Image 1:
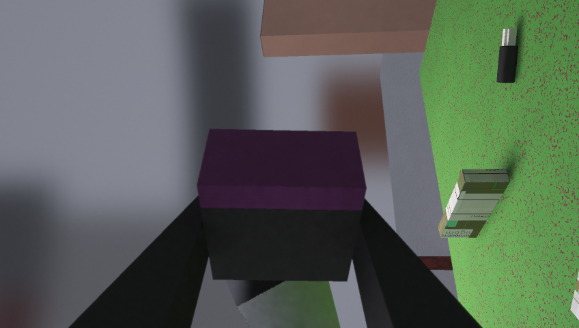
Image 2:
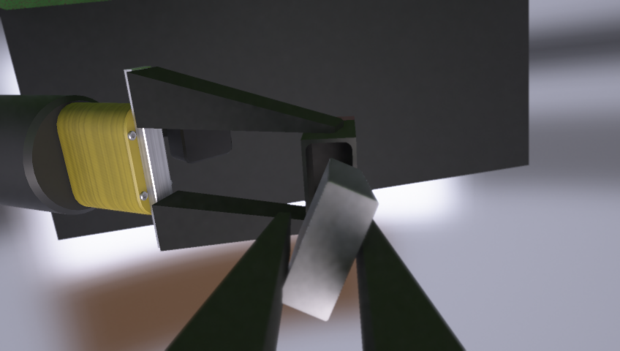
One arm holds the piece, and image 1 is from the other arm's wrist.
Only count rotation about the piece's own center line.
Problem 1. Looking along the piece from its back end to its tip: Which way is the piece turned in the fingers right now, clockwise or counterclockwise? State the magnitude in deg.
21 deg clockwise

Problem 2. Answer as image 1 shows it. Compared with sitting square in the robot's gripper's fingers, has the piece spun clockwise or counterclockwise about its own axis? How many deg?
21 deg counterclockwise

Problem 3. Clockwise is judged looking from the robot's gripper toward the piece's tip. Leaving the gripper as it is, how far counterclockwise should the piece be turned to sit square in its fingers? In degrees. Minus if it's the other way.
21

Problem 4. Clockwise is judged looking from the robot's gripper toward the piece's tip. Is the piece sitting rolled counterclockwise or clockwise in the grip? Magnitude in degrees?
21 deg clockwise
